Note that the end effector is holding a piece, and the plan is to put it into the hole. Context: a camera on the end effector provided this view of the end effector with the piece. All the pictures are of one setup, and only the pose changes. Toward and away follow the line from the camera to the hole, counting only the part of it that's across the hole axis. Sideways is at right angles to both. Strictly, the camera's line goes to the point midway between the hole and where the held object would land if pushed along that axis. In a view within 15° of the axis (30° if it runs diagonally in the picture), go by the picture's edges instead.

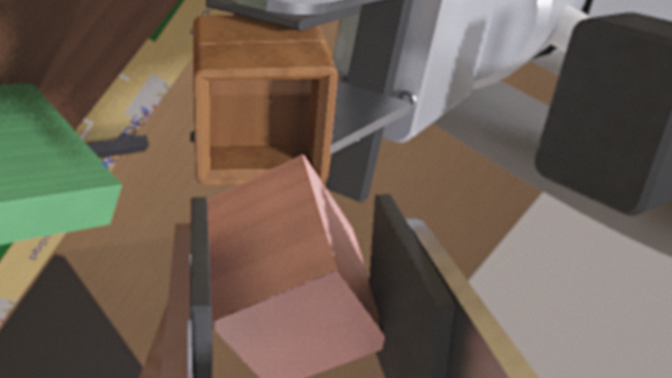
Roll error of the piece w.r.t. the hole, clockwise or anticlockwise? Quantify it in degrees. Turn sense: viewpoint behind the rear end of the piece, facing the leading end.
Anticlockwise, 30 degrees

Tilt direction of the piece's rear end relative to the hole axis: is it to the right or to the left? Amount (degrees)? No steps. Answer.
Right, 3 degrees

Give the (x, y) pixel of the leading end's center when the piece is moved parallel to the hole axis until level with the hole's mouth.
(263, 140)

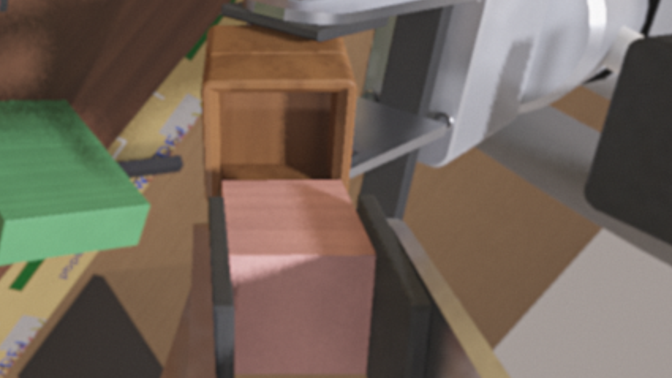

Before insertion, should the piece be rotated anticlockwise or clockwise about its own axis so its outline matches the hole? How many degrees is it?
Anticlockwise, 1 degree

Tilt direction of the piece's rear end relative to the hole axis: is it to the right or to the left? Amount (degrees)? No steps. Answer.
Right, 5 degrees

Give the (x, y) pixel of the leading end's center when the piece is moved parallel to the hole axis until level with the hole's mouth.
(276, 184)

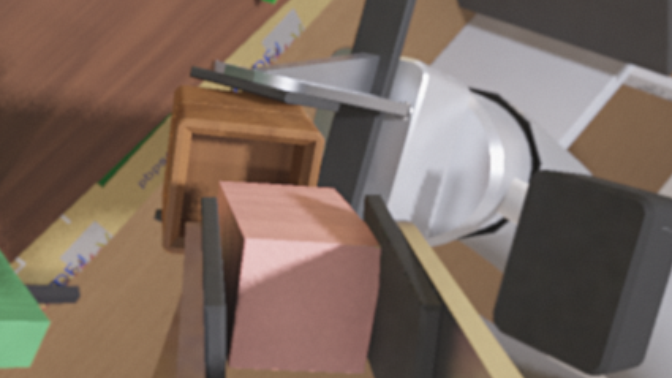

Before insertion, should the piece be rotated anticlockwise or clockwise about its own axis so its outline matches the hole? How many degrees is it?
Clockwise, 1 degree

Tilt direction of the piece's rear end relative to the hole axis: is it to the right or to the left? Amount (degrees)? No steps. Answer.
Right, 5 degrees

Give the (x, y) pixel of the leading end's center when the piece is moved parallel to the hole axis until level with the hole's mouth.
(261, 214)

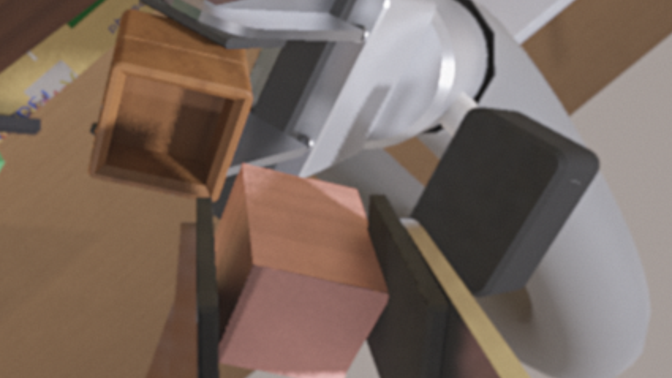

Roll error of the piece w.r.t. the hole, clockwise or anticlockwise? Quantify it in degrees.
Clockwise, 1 degree

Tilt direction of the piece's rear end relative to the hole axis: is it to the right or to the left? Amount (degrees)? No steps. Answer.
0 degrees

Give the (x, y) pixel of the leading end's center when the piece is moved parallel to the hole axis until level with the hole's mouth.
(268, 156)

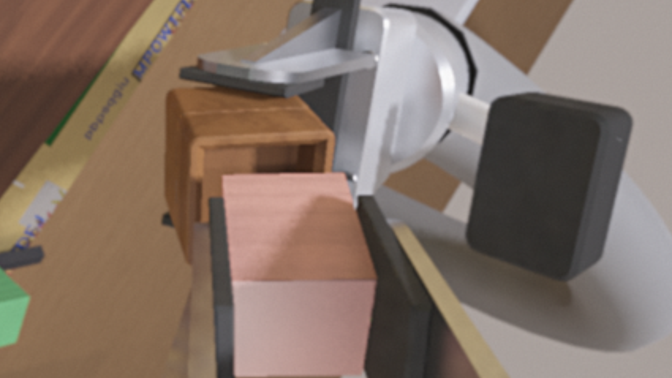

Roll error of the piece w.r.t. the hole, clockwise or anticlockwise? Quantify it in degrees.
Anticlockwise, 4 degrees

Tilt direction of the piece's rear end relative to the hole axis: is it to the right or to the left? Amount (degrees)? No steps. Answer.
Left, 14 degrees

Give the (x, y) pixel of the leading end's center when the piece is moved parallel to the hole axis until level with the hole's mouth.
(263, 192)

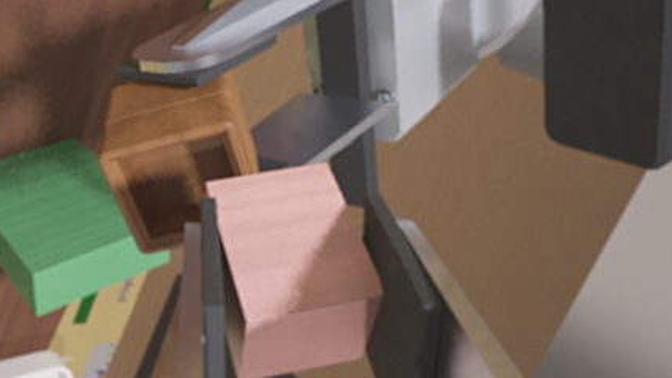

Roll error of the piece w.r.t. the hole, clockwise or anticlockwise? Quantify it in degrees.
Clockwise, 16 degrees

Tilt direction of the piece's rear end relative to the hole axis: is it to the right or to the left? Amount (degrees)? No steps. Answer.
Right, 11 degrees

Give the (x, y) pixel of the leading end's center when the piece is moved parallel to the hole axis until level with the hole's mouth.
(254, 154)

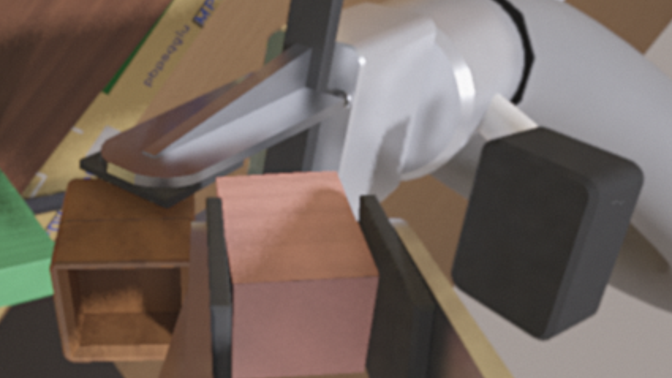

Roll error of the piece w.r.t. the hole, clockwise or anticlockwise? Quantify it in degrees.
0 degrees

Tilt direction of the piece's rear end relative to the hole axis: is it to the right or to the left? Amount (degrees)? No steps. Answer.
Right, 3 degrees

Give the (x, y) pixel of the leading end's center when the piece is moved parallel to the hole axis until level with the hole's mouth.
(273, 218)

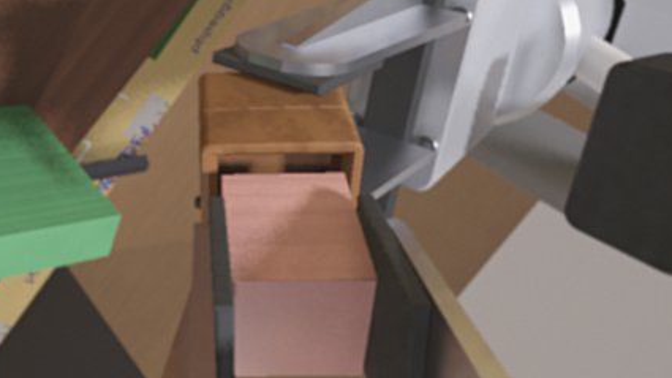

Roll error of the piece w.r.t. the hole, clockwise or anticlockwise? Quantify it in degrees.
0 degrees

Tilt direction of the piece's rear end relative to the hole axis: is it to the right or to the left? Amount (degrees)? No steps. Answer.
0 degrees

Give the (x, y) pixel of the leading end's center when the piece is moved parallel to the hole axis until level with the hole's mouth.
(278, 209)
